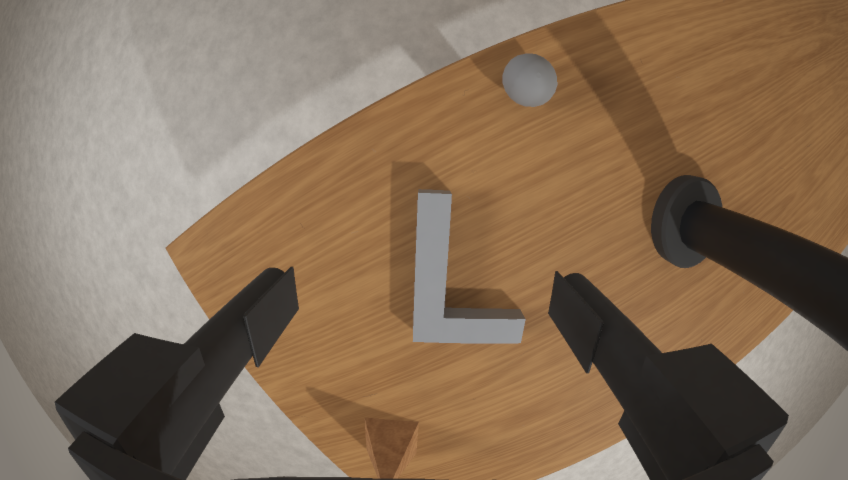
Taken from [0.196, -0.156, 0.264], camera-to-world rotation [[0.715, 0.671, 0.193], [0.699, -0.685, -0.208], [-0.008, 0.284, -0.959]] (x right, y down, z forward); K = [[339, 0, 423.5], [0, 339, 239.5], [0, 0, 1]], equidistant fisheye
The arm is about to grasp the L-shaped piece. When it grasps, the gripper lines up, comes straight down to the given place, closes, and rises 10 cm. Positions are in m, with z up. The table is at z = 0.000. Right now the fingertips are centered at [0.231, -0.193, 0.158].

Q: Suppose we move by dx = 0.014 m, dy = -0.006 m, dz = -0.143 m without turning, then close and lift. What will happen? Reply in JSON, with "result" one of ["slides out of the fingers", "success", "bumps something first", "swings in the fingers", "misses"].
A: {"result": "success"}

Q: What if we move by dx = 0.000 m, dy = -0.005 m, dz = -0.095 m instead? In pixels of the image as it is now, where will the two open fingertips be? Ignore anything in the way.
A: [345, 230] and [493, 233]

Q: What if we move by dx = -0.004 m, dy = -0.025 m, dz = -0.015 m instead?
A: [270, 303] and [487, 311]

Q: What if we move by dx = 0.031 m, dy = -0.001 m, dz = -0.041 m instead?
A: [373, 296] and [557, 297]

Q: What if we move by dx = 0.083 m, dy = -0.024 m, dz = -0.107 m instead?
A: [419, 322] and [542, 321]

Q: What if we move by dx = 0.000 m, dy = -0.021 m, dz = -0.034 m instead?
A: [297, 286] and [493, 291]

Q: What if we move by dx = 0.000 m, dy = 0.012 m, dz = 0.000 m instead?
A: [314, 267] and [574, 271]

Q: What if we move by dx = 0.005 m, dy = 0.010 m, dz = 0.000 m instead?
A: [322, 280] and [578, 283]

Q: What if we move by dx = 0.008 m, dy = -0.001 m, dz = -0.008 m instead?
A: [317, 295] and [554, 298]
